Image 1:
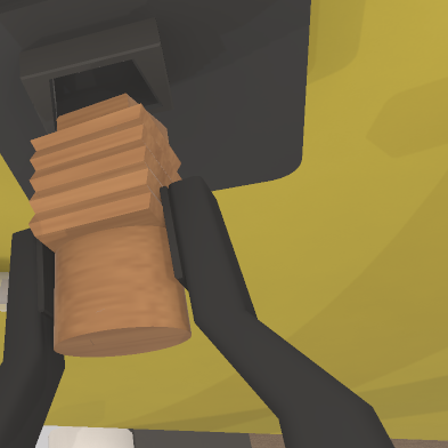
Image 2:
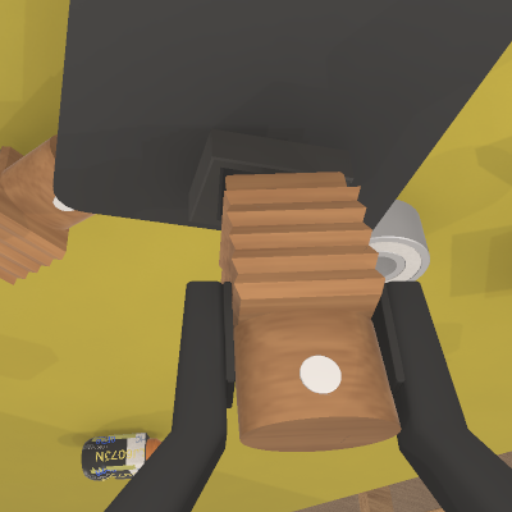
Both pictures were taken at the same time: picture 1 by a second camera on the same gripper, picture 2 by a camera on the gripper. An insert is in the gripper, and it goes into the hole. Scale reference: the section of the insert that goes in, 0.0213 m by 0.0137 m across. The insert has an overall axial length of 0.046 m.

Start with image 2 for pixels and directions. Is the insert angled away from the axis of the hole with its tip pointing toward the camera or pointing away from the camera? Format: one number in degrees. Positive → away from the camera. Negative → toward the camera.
0
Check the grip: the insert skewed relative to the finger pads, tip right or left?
left
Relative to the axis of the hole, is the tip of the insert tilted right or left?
left
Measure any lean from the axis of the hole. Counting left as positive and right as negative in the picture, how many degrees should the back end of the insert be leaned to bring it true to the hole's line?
3°
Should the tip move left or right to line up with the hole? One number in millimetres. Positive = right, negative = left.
-2.2
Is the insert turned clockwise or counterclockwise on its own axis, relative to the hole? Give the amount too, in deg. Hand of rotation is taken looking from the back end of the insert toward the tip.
12° counterclockwise
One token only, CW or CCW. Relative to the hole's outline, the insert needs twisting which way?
CW
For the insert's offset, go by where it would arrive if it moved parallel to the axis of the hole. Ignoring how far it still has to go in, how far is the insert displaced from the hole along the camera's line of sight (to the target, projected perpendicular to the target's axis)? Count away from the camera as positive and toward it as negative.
-4.8 mm
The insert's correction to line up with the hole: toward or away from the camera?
Away
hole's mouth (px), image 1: [99, 95]
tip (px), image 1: [105, 122]
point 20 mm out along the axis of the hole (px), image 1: [108, 176]
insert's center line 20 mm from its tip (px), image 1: [110, 206]
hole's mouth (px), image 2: [268, 202]
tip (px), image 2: [279, 197]
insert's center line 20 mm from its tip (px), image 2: [295, 287]
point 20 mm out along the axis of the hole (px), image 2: [276, 289]
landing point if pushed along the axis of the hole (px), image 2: [278, 185]
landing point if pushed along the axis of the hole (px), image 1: [103, 111]
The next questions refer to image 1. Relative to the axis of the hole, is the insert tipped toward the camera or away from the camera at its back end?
away
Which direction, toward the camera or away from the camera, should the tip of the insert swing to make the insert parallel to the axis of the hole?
away
